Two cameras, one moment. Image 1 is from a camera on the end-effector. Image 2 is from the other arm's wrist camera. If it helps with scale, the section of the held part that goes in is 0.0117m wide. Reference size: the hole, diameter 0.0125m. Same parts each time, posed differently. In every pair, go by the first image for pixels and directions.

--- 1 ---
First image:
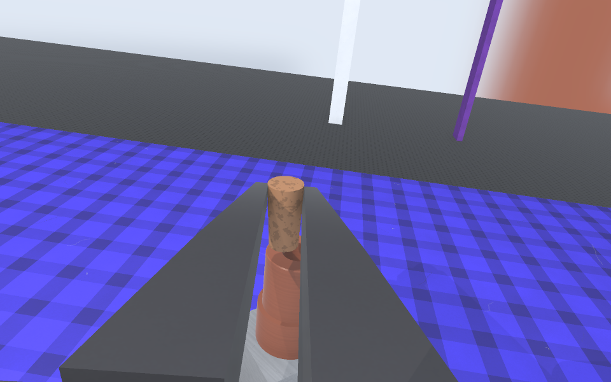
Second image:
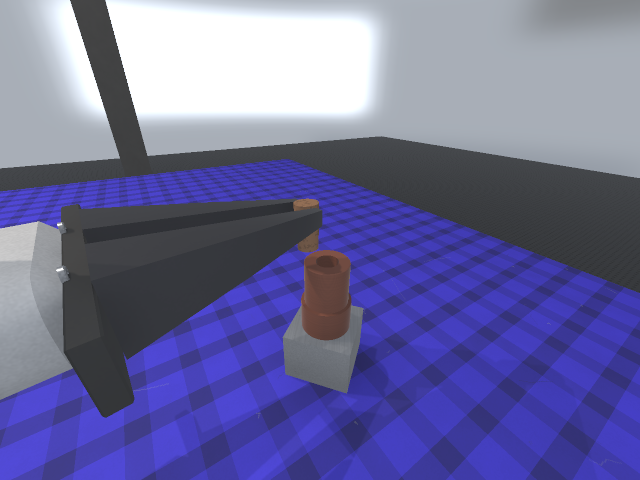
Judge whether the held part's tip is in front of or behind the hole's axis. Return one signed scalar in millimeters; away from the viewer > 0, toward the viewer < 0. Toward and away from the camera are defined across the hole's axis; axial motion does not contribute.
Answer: -8.5

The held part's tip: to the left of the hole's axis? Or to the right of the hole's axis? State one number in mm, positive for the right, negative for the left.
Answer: -5.7
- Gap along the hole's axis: 8.8 mm

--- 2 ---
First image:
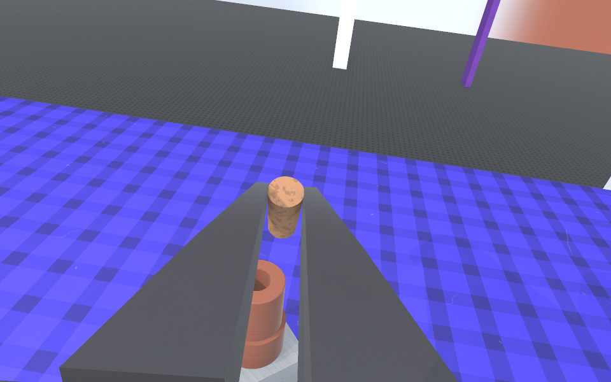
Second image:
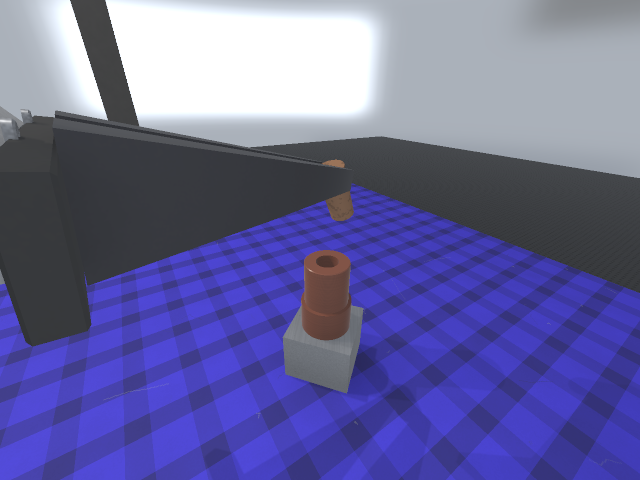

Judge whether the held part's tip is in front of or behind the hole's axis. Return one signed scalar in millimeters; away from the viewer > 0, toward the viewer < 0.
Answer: 0.4

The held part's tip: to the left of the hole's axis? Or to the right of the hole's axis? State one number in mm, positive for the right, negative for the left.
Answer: 8.8
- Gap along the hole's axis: 30.1 mm

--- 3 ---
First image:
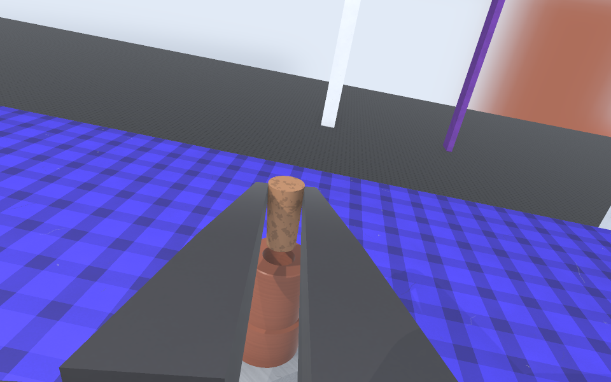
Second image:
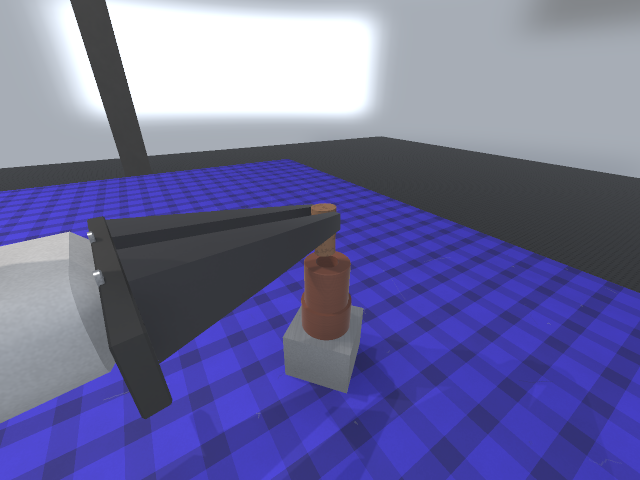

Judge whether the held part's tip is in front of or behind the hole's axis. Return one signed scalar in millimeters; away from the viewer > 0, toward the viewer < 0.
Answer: -1.9
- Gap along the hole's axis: 6.6 mm

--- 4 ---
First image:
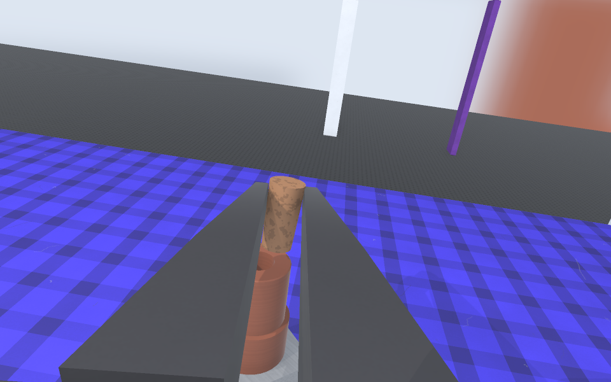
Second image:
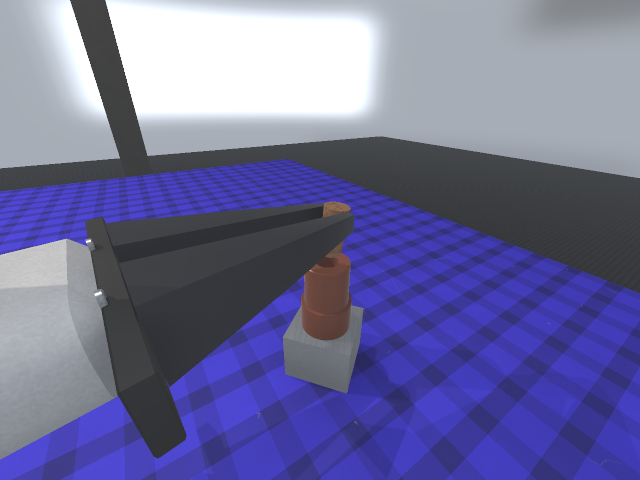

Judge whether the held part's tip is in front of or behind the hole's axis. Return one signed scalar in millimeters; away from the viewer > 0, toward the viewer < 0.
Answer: -4.0

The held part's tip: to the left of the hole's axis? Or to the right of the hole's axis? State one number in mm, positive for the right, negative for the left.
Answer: 6.0
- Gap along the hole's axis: 9.8 mm
